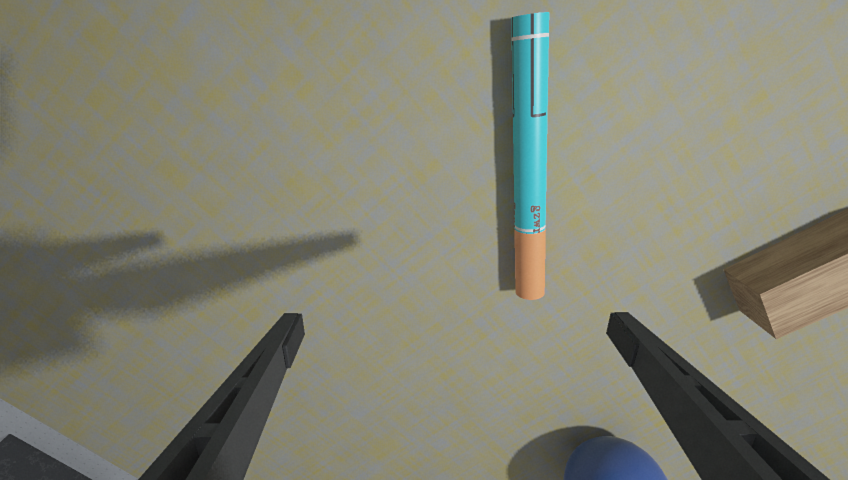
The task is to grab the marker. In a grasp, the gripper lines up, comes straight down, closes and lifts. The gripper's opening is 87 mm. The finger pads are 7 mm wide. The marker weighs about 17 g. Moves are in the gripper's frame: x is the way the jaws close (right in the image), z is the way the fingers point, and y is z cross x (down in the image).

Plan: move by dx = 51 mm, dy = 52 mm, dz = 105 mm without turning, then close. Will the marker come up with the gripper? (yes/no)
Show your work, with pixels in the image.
Open fingertips: (450, 290) and (600, 289)
Their height above the table: 6 mm
Way in: clear.
The fingers overlap it by 10 mm from their tips.
Width at the pads: 16 mm
Once gripped, the pads press on it head-on.
Weight: about 17 g
Center of mass: (530, 173), 69 mm horizontally from the middle of where it's gripped
The pads can hold that.
Answer: yes
